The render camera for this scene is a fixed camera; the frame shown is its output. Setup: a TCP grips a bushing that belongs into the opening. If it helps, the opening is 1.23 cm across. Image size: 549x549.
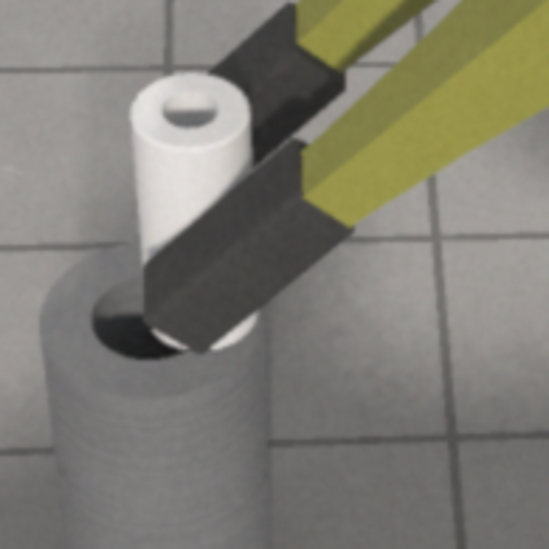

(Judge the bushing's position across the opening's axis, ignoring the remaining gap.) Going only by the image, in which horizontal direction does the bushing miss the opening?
Rightward
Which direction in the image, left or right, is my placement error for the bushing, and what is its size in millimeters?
Right, 5 mm
